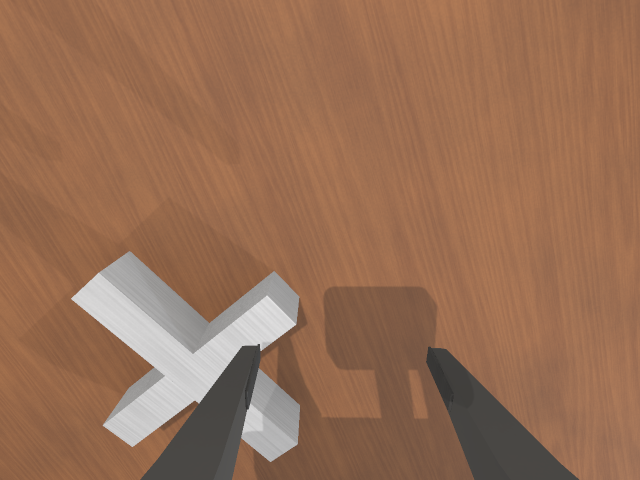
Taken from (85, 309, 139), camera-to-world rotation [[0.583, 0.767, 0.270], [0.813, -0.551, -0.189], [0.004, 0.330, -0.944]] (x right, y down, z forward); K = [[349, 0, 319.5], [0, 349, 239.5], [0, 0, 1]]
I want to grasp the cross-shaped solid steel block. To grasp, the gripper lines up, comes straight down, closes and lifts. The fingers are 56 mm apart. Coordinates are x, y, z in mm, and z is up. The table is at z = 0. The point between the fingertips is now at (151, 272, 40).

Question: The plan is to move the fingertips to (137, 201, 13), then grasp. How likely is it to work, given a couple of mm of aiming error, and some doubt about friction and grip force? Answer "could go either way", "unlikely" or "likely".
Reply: likely

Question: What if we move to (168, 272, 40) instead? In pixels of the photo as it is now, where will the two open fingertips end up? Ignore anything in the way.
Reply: (292, 386) and (452, 388)

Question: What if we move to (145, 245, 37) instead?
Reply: (191, 371) and (348, 373)

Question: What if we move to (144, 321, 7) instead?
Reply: (360, 225) and (501, 228)
